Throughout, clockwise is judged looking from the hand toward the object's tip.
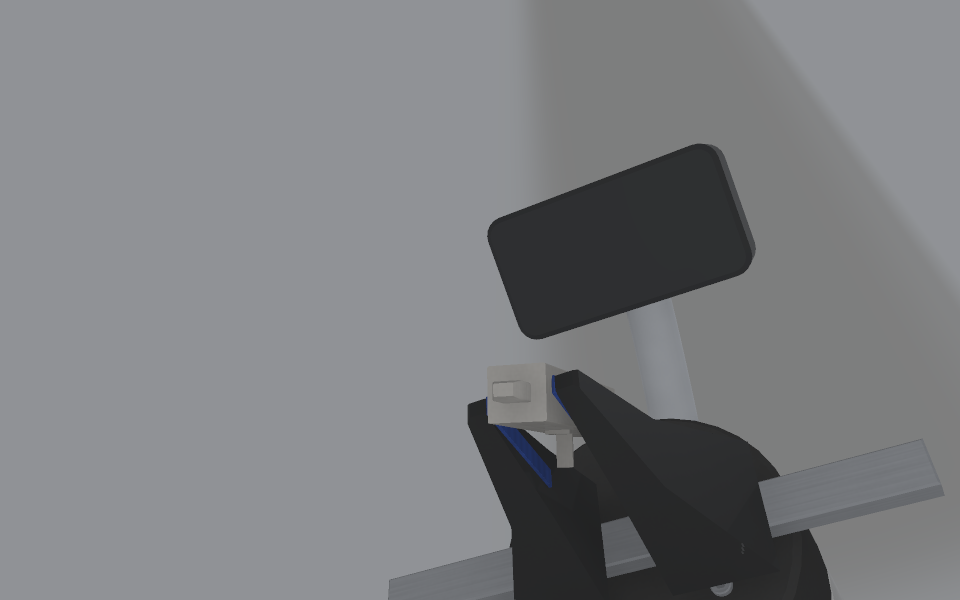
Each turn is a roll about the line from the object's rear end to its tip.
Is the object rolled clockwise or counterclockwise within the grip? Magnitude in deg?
14° counterclockwise
